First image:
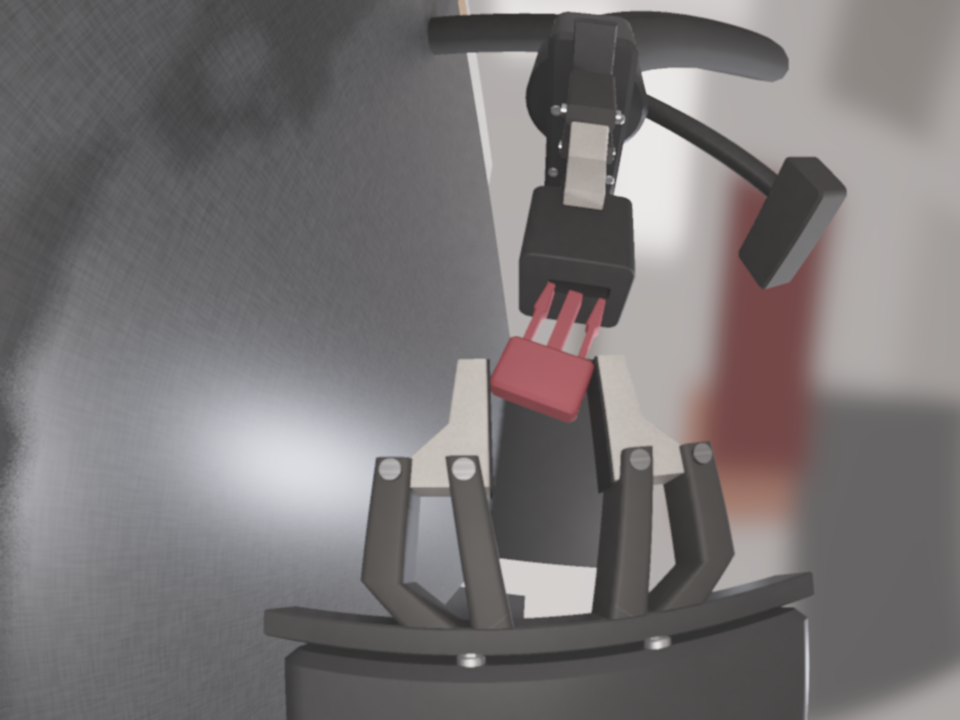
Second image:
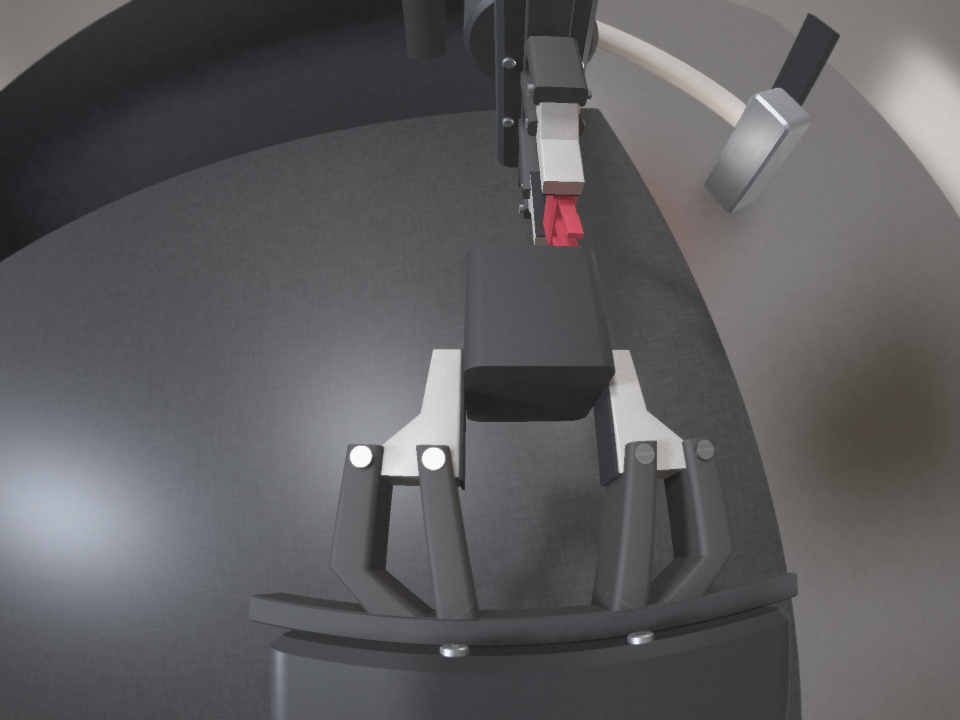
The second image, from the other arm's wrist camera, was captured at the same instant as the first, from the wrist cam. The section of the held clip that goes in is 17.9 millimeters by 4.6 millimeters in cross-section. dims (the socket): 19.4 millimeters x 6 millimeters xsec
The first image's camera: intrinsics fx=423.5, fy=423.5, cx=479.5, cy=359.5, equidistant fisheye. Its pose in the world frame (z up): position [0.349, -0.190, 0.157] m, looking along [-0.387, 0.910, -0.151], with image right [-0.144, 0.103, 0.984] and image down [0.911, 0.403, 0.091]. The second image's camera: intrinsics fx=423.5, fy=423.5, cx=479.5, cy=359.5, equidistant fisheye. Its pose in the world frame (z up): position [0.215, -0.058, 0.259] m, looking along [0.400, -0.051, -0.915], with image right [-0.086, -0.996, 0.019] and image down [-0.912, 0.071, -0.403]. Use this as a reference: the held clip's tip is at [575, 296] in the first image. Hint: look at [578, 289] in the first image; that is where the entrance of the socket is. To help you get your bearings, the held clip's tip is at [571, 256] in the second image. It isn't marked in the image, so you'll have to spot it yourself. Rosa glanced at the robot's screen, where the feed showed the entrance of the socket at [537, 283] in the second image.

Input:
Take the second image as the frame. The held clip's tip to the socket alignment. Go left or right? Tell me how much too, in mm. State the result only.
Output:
Left, 10.3 mm

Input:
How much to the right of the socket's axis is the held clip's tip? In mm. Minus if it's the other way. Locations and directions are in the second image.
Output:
10.3

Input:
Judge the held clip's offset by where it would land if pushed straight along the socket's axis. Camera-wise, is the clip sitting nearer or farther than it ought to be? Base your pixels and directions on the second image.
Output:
farther

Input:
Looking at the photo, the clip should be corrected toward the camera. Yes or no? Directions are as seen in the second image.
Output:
Yes

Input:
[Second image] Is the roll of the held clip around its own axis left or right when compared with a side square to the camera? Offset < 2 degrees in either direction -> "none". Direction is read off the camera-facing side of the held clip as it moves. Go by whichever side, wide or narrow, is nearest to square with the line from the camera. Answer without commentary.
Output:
Right

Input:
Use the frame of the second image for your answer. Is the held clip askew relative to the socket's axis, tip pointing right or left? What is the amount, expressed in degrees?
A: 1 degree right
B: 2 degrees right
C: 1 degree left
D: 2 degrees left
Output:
B

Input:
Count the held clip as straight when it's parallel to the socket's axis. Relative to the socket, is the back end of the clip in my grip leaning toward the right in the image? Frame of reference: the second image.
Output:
No

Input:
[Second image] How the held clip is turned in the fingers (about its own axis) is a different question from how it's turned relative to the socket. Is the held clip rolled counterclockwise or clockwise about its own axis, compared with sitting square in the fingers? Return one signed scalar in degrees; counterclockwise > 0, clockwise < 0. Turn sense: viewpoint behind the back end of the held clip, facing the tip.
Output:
4

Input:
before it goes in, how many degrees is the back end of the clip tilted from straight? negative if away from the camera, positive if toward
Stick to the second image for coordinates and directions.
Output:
-13°

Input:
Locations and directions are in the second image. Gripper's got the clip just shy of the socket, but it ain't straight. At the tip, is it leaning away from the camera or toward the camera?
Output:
Toward

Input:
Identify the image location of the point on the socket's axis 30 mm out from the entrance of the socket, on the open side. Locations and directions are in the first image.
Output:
[569, 376]

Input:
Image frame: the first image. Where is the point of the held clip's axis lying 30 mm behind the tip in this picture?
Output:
[536, 389]

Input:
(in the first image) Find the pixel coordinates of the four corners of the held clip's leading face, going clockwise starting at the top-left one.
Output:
[548, 282], [605, 299], [602, 310], [547, 292]

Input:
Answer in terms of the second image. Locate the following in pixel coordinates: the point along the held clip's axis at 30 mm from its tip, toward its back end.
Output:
[557, 205]

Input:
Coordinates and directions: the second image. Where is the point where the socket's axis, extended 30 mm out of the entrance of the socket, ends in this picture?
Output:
[530, 207]

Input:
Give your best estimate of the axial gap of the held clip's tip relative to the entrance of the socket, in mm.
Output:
11.3 mm

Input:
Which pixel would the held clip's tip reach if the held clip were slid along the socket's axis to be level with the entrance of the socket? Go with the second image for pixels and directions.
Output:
[576, 287]

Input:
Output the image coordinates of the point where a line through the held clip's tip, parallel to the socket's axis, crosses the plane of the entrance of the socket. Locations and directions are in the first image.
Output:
[578, 265]

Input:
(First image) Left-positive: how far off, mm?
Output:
0.7 mm

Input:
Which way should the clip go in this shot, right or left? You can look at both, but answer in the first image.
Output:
It should go right.

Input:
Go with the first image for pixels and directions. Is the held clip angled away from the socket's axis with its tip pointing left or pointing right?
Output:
Right

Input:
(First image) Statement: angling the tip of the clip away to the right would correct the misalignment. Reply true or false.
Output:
false
